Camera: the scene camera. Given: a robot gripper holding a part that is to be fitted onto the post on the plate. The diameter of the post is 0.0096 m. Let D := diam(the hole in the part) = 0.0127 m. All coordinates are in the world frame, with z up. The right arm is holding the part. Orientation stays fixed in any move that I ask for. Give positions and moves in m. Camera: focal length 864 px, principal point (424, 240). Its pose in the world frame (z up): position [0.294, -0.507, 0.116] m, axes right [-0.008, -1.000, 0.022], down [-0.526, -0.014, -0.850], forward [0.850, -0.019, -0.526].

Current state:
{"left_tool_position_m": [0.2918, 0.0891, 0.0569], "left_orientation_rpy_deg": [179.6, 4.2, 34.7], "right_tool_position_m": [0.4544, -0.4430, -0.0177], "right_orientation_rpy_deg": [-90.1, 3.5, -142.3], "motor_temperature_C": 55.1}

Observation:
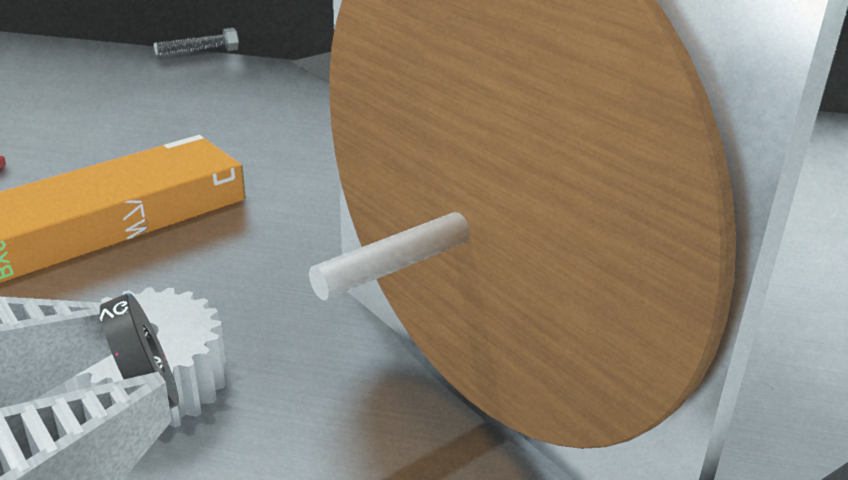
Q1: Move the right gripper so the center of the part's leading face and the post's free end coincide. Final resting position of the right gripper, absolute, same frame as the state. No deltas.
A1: [0.4811, -0.4800, -0.0164]
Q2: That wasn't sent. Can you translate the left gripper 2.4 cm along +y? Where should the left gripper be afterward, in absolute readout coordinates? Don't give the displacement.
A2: [0.2918, 0.1131, 0.0569]
